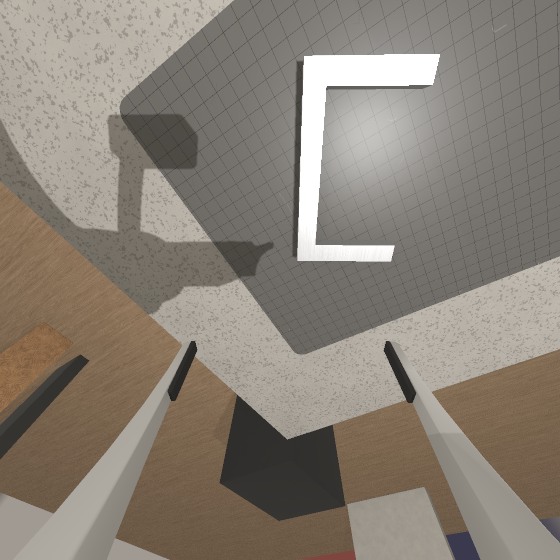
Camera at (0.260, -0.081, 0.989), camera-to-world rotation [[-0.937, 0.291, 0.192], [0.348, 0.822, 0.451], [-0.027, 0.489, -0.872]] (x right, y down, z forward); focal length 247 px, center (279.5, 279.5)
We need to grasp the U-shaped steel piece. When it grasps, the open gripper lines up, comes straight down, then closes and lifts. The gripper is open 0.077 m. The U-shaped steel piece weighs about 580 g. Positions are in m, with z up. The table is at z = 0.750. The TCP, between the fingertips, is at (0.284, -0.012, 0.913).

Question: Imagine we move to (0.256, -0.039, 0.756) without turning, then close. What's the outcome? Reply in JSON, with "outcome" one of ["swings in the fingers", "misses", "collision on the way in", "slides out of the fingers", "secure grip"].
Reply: {"outcome": "secure grip"}

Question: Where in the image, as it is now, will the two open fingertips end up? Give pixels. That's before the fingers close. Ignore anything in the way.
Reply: (264, 191) and (351, 189)

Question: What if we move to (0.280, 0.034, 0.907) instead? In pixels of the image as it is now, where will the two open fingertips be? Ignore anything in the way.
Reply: (251, 398) and (402, 399)

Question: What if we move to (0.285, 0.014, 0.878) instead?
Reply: (236, 332) and (368, 332)

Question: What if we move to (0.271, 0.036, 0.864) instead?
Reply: (273, 338) and (390, 338)

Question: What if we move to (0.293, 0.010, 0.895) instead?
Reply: (213, 353) and (360, 354)
